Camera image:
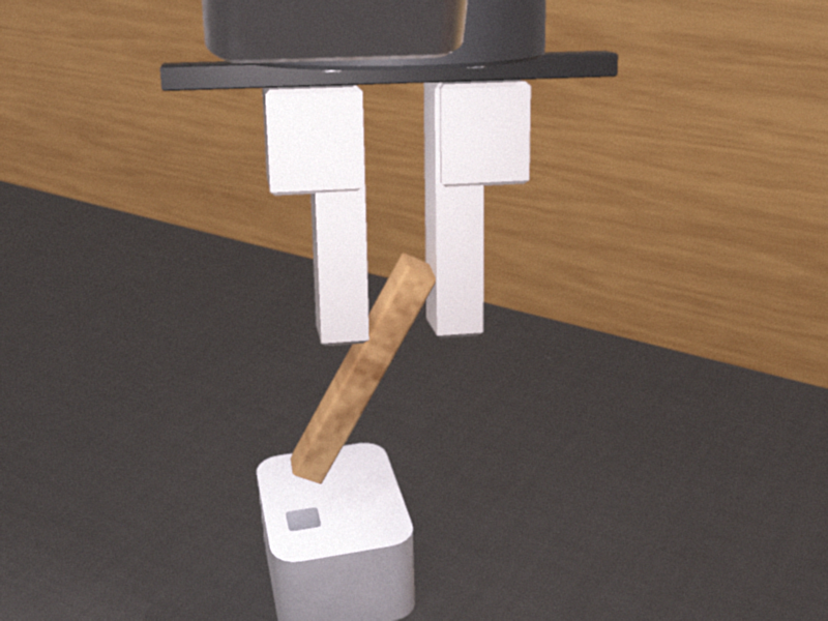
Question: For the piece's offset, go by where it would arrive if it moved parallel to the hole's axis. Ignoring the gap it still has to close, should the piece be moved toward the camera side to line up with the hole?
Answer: No
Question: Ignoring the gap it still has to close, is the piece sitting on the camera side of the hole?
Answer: Yes
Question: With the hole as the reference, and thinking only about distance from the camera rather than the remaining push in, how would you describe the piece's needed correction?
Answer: Further from the camera
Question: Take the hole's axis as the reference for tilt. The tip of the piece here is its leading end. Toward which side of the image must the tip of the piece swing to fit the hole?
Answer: Right
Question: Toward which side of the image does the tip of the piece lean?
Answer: Left
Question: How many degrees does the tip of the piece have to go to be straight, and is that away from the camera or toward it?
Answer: 3°, away from the camera
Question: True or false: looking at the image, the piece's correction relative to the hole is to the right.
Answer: False
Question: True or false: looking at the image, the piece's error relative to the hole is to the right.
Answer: True
